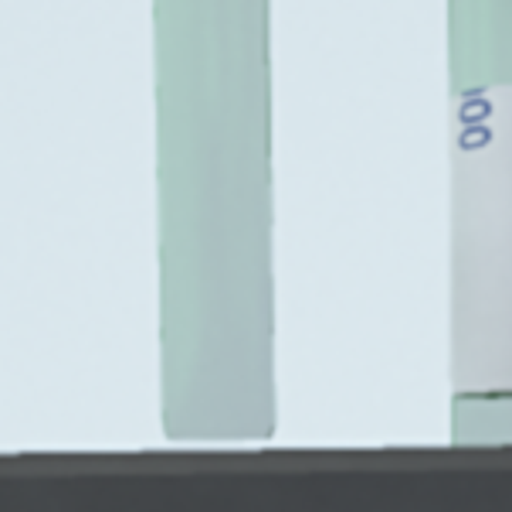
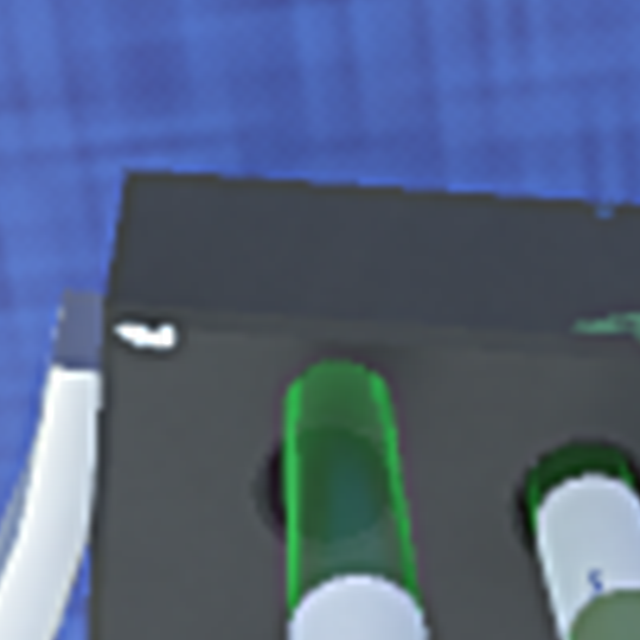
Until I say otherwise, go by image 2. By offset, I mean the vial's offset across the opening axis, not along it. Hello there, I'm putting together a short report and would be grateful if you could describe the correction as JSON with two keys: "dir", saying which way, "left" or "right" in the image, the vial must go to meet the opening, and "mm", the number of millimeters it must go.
{"dir": "left", "mm": 1}

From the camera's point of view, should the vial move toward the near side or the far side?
Toward the far side.

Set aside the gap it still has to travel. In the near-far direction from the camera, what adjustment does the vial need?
Move it farther from the camera.
